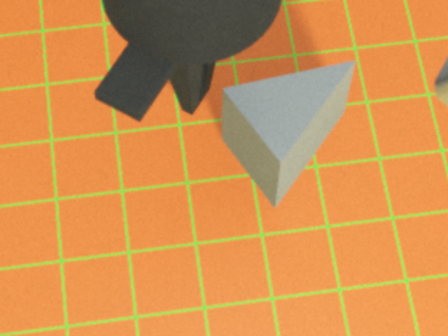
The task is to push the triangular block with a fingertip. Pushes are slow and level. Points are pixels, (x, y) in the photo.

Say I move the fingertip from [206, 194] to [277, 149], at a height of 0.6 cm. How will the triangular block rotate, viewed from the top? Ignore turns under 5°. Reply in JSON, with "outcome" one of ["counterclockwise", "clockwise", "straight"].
{"outcome": "straight"}
